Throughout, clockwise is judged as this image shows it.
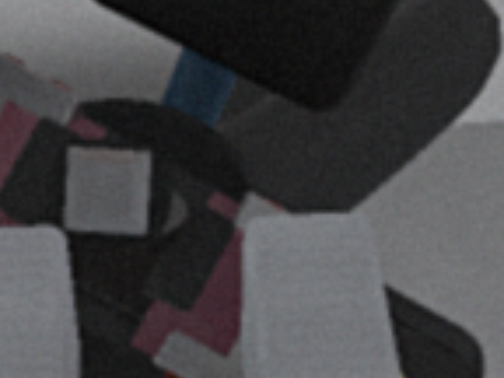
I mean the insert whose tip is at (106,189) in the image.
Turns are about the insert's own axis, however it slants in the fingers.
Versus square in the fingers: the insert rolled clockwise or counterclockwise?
Counterclockwise
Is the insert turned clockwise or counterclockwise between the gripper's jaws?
Counterclockwise
